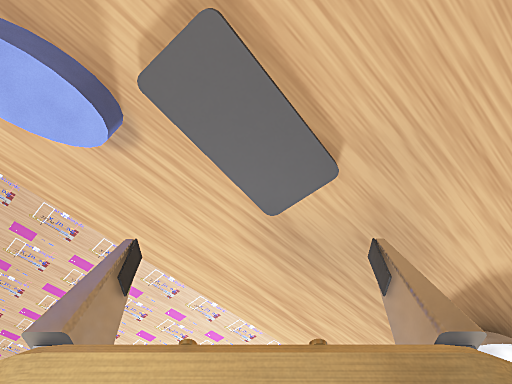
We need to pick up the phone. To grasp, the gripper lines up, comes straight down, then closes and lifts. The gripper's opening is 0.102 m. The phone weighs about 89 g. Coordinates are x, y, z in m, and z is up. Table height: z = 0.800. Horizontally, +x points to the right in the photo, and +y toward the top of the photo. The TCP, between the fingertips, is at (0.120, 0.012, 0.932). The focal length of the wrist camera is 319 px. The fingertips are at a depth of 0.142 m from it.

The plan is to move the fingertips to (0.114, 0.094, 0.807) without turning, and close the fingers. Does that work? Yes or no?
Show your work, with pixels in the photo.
Open fingertips: (165, 12) and (328, 12)
Their height above the table: 0.007 m
Way in: clear.
The fingers overlap it by 0.003 m from their tips.
They only catch its edge, so the first finger pushes it aside.
Answer: No

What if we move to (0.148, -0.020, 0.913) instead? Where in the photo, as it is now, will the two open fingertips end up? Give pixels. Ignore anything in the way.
(213, 266) and (398, 266)

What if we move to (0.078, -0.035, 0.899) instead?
(104, 266) and (270, 266)

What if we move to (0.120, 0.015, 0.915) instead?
(149, 219) and (360, 218)

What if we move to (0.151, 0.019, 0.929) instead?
(209, 232) and (441, 232)

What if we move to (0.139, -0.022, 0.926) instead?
(194, 288) and (391, 288)

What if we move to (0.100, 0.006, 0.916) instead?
(113, 235) and (318, 235)

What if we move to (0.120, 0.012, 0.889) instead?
(163, 193) and (347, 193)

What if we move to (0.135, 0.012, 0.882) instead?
(193, 186) and (371, 186)
